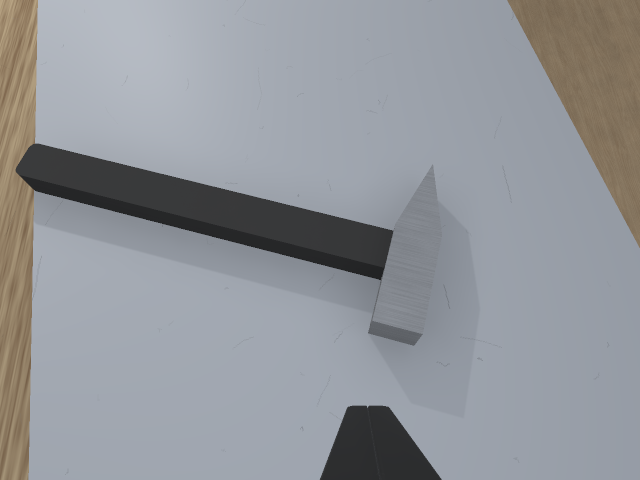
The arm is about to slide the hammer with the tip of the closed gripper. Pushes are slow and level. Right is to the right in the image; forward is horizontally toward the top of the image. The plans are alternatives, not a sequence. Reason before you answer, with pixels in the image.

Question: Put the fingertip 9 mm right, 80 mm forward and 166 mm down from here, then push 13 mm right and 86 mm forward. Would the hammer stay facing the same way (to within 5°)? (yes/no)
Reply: Center of mass: (380, 257)
Path: (354, 299) to (371, 174)
Looking along the push, its line passes 13 mm left of the center of mass.
Pushing on the left turns it clockwise.
Answer: no

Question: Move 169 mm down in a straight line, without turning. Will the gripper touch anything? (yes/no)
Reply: Path of the gripper's tip: (367, 416) to (340, 446)
Height above the table: 182 mm to 13 mm
Nothing is in the way.
Answer: no

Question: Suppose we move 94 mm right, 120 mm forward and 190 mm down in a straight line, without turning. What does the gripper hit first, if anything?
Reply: Path of the gripper's tip: (367, 416) to (477, 253)
Height above the table: 182 mm to -8 mm
After 232 mm, a finger hits the table at (470, 259).
Answer: The table

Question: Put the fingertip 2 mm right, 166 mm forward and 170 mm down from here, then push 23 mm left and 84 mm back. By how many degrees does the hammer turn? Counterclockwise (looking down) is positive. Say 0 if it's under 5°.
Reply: Center of mass: (380, 257)
Path: (339, 178) to (302, 298)
Looking along the push, its line passes 39 mm right of the center of mass.
Pushing on the right turns it counterclockwise.
Answer: 51

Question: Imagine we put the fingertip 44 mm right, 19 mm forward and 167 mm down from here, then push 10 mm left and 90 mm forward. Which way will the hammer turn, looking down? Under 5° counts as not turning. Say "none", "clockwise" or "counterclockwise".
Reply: Center of mass: (380, 257)
Path: (421, 409) to (392, 255)
Looking along the push, its line passes 7 mm right of the center of mass.
Pushing on the right turns it counterclockwise.
Answer: counterclockwise

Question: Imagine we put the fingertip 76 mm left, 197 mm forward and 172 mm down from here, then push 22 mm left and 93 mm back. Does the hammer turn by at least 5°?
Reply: Center of mass: (380, 257)
Path: (226, 141) to (179, 265)
Looking along the push, its line passes 120 mm right of the center of mass.
Pushing on the right turns it counterclockwise.
Answer: Yes.
